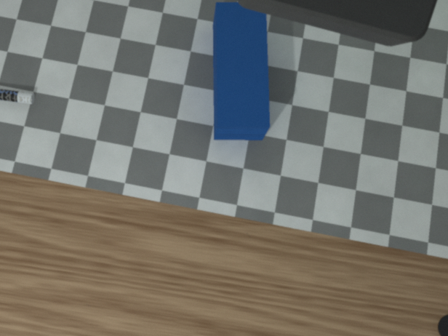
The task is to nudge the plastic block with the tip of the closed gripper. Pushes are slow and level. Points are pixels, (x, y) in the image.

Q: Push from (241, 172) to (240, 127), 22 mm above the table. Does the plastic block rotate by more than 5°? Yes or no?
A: No
